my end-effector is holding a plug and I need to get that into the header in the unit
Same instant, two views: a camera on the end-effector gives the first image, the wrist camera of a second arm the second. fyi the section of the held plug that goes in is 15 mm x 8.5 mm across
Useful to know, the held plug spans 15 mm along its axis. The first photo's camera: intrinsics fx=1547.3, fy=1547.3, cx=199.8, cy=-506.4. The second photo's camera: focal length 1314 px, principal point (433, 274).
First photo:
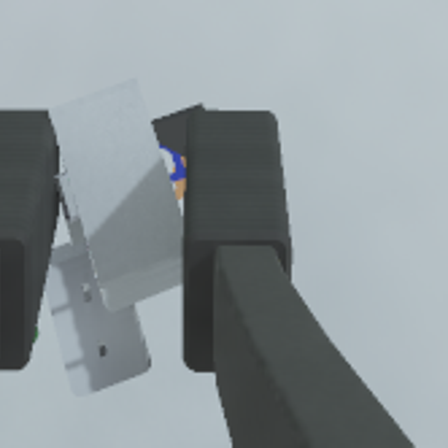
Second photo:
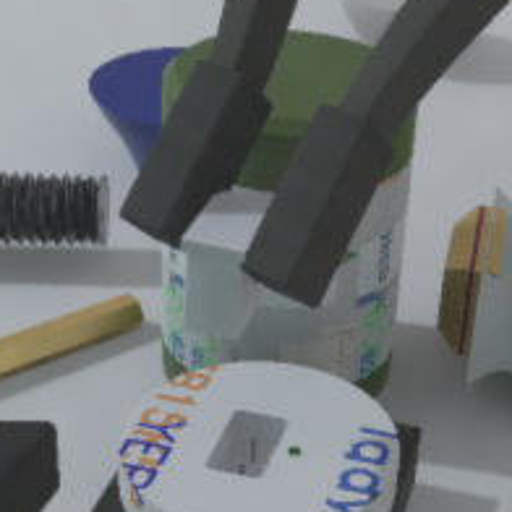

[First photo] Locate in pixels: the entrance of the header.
(93, 310)

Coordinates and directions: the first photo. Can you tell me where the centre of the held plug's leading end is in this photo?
(124, 222)

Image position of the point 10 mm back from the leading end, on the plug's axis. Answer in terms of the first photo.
(120, 192)

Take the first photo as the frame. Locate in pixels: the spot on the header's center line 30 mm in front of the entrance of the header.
(84, 222)

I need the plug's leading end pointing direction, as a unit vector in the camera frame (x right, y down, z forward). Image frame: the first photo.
[0.00, 0.65, 0.76]

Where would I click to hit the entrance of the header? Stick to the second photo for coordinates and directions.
(248, 443)

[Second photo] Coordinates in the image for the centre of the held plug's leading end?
(224, 310)

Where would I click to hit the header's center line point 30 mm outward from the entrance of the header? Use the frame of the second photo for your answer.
(255, 277)

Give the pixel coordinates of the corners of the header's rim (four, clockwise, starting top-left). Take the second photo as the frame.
(235, 408), (290, 419), (261, 479), (203, 467)

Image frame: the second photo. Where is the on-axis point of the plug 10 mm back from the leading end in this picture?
(229, 250)

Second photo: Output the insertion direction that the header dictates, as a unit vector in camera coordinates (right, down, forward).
[-0.10, 0.86, 0.50]

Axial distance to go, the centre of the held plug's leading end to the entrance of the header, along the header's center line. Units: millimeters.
23.9 mm

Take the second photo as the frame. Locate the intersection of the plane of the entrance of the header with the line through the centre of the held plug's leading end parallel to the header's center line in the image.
(220, 440)

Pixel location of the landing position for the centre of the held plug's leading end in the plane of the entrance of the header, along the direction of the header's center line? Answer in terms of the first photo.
(127, 291)

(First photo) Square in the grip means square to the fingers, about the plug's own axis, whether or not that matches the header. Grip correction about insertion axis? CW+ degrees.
+20°

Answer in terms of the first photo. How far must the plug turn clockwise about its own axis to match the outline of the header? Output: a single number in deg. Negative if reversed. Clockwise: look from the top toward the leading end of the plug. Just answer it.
1

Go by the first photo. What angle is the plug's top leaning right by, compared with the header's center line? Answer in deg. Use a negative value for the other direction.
-1

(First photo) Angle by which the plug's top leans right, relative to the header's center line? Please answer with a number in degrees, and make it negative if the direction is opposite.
-1

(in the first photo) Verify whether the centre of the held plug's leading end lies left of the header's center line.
no

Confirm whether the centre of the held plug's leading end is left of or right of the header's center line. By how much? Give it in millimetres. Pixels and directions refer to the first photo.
right, 3.8 mm

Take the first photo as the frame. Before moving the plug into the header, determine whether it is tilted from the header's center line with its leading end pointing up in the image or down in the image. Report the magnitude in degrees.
up, 2 degrees

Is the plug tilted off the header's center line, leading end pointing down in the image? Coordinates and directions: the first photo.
no

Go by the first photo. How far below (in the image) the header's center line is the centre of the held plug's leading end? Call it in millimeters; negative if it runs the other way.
-2.0

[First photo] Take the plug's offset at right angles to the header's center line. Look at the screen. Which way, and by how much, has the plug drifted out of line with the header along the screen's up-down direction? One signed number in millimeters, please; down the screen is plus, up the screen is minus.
-2.0 mm

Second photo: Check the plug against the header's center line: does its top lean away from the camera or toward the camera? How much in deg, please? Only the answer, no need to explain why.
away, 1 degree
